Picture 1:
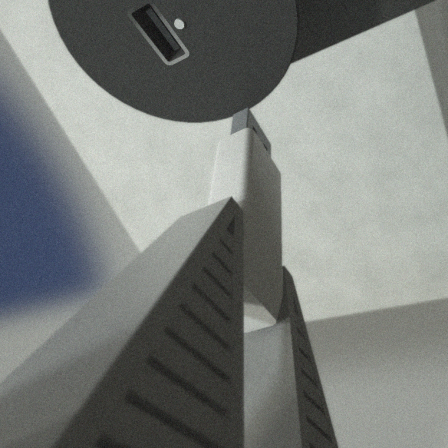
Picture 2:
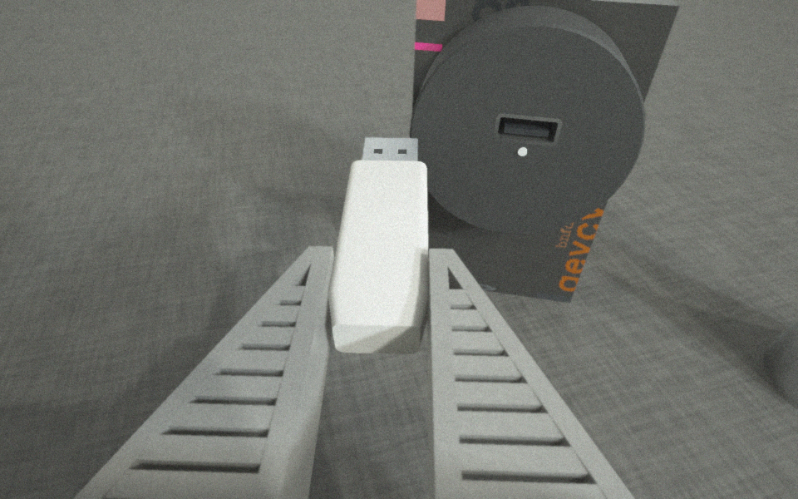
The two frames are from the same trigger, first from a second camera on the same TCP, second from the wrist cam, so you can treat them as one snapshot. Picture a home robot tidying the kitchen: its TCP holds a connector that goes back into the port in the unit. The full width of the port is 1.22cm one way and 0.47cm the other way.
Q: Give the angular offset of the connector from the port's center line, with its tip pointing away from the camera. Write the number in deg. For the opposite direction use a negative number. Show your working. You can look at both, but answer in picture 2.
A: Tip at [391, 145]
50 mm back along its center line: [377, 324]
If it were straight, that would be at [325, 300]
The difference has a component of 16.5 px further from the camera
At about 4.38 px/mm, that's 16.5 / 4.38 = 3.8 mm
Its tail end leans asin(3.8 / 50) = 4° that way, so its tip points nearer to the camera
Answer: -4
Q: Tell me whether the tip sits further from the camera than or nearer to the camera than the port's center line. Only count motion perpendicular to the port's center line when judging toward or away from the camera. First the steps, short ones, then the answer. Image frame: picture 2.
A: Picture 2: tip at [391, 145], port at [527, 129]
Picture 1: tip at [252, 130], port at [159, 34]
Let g be the gap along the axis, d the offset away from picture 2's camera, and s the offset to the right in picture 2
s ≈ -28.9 mm
In picture 2 it looks 0.2 mm out along the axis: 0.43 g + 0.86 d + 0.28 s = 0.2
In picture 1 it looks 12.3 mm out along the axis: 0.56 g - 0.62 d - 0.56 s = 12.3
Solving: g = 2.4 mm, d = 8.4 mm
Answer: further
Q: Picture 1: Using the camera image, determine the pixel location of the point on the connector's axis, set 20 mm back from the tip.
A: [249, 181]
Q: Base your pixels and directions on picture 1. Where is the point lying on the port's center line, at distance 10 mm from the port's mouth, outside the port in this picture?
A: [150, 63]
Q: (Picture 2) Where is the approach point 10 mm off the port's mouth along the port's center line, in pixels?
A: [528, 151]
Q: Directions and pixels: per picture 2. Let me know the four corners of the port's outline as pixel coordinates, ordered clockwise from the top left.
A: [500, 116], [558, 122], [553, 142], [497, 136]
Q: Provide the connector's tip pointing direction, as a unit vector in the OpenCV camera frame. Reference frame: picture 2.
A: [0.03, -0.71, 0.71]
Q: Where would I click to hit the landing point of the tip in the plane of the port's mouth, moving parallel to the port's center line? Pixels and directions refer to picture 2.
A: [393, 140]
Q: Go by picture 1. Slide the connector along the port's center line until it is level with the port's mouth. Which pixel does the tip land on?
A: [253, 123]
